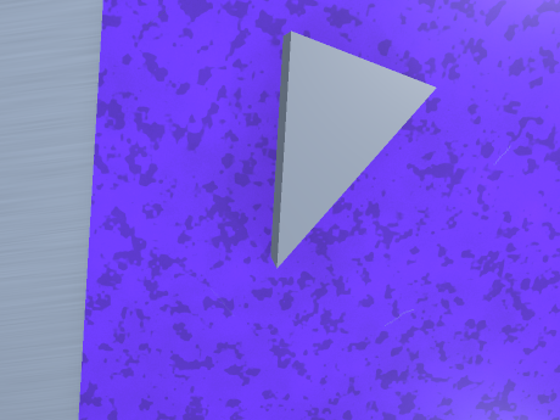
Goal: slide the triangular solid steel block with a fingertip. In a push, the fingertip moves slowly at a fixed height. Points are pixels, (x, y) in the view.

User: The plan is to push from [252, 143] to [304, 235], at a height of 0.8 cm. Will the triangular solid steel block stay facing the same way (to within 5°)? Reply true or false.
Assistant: false
